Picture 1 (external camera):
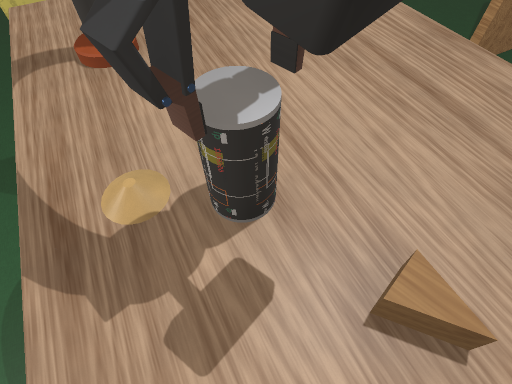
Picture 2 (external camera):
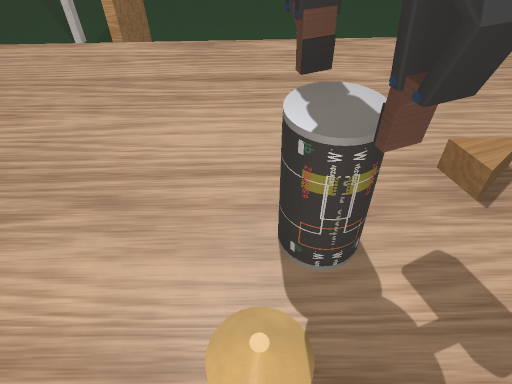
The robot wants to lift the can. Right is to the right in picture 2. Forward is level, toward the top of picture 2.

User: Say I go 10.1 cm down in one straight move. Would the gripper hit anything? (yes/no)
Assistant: yes
